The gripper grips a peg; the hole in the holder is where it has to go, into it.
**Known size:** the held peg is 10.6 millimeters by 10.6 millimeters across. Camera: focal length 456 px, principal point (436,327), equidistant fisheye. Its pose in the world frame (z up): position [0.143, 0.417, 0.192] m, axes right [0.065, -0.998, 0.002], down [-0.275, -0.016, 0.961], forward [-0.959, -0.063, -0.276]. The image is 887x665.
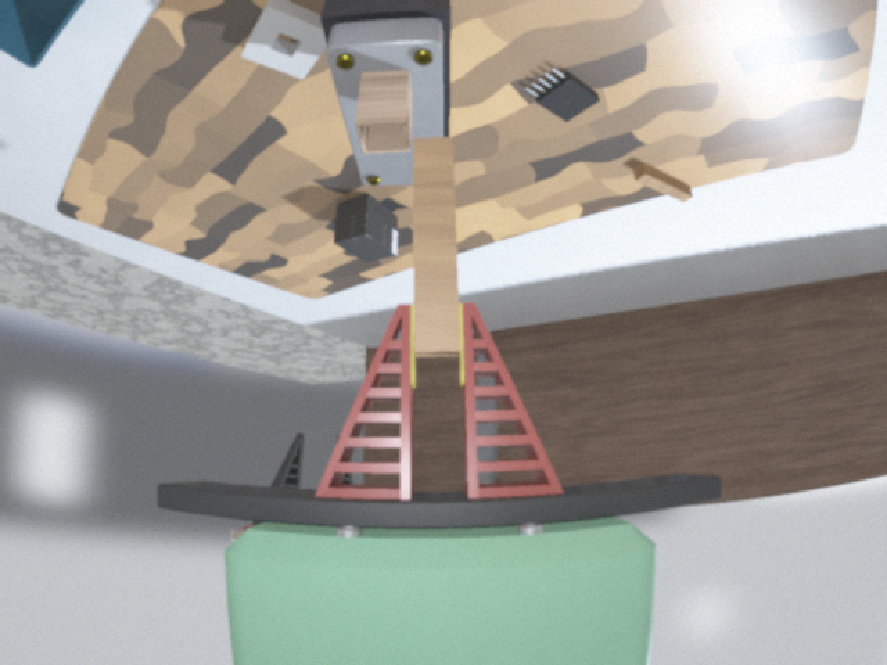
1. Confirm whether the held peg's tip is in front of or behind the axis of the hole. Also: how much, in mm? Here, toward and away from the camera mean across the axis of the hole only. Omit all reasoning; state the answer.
behind, 0.6 mm
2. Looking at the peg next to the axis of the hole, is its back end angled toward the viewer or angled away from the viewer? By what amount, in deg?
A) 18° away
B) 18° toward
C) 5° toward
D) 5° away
D
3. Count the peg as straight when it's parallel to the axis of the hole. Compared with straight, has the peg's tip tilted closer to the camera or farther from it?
Closer to the camera.
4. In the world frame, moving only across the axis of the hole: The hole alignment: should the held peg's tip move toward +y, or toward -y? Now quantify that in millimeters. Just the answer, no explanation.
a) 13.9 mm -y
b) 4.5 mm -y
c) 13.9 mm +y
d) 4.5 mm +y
c
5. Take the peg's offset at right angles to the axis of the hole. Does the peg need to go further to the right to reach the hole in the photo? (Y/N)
N
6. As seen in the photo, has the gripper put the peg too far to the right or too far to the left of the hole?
It has put it too far to the right.
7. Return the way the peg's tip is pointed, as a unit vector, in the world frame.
[0.09, 0.02, -1.00]
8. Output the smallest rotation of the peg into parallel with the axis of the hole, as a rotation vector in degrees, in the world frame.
[-1, 5, 0]
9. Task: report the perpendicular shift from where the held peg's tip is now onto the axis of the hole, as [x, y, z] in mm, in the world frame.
[0.7, 13.9, 0.0]
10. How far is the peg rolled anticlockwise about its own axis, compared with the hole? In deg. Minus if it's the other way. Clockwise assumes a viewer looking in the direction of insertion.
-1
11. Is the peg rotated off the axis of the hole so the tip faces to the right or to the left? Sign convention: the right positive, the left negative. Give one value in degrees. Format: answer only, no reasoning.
-1
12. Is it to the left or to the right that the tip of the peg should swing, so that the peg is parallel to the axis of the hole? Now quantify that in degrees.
right, 1°
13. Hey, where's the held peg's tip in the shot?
(432,147)
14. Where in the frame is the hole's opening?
(383,138)
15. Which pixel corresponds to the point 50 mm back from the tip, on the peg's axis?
(436,323)
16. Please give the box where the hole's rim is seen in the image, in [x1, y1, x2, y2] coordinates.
[360, 124, 405, 151]
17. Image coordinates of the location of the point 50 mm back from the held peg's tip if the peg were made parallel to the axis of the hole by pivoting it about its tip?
(432,318)
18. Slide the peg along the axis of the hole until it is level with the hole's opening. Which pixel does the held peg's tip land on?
(432,141)
